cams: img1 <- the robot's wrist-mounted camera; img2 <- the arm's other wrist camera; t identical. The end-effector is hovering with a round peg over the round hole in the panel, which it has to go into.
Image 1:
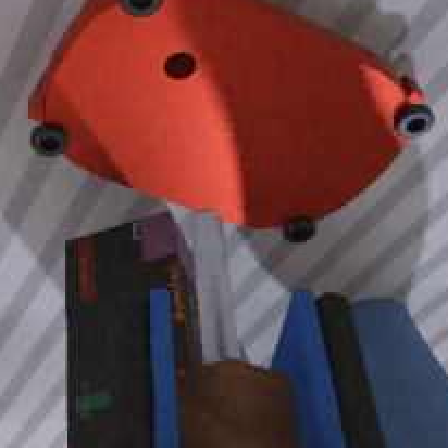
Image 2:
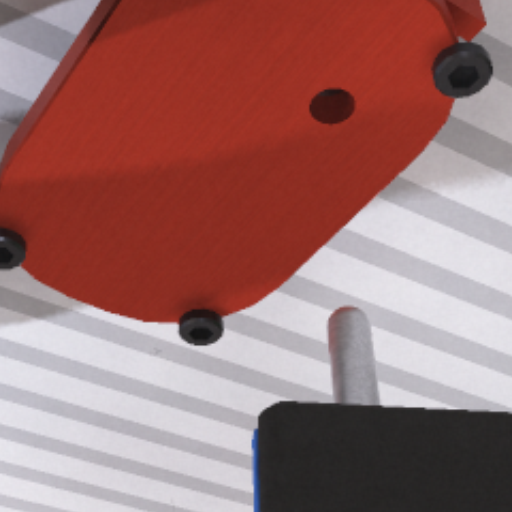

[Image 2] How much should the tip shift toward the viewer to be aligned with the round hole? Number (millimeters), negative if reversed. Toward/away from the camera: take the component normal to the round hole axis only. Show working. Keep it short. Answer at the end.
Image 2: tip at (346, 311), round hole at (332, 106)
Image 1: tip at (204, 212), round hole at (180, 66)
Let g be the gap along the axis, d the offset away from image 2's camera, and s the offset to the right in image 2
s ≈ -1.2 mm
In image 2 it looks 20.4 mm out along the axis: 0.65 g + 0.76 d + 0.01 s = 20.4
In image 1 it looks -0.2 mm across the axis (right is positive): 1.0 d - 0.05 s = -0.2
Solving: g = 31.7 mm, d = -0.3 mm
Answer: -0.3
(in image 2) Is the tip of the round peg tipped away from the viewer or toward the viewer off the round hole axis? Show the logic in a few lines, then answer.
If it were straight, the round peg would be seen about 51° from end-on
It's seen about 48° from end-on
Its rear end leans 51 - 48 = 3° toward the viewer, so its tip points away from the viewer
Answer: Away
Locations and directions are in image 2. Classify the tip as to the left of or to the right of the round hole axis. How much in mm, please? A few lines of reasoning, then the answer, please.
Tip at (346, 311), round hole at (332, 106)
Gap along the axis ≈ 31.9 mm
Pushed straight in, it lands at (322, 106)
Its miss has a component of 9.9 px to the left
Scale that way ≈ 8.41 px/mm
Offset = 9.9 / 8.41 = 1.2 mm
Answer: Left, 1.2 mm
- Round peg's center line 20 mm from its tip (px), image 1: (218, 334)
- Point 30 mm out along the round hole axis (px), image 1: (203, 196)
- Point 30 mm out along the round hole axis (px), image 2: (356, 297)
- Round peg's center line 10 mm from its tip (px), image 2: (355, 390)
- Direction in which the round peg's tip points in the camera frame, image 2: [0.00, -0.75, 0.66]
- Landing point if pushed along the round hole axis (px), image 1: (180, 72)
